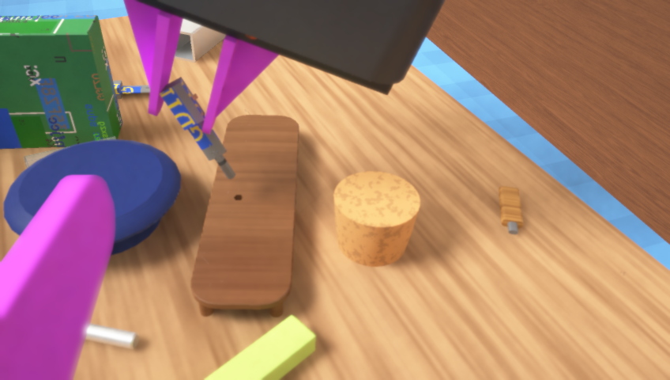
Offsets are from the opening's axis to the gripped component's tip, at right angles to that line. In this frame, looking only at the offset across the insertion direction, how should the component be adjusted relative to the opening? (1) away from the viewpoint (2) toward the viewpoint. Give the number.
1
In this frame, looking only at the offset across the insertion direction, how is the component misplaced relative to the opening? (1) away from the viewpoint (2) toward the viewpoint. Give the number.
2
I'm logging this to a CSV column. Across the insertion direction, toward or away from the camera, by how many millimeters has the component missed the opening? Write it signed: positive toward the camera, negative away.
1.4
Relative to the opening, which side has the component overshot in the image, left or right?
Left
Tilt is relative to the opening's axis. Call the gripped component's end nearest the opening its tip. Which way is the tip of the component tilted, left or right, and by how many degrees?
Right, 26 degrees
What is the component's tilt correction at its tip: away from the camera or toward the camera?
The tip needs 11° away from the camera.
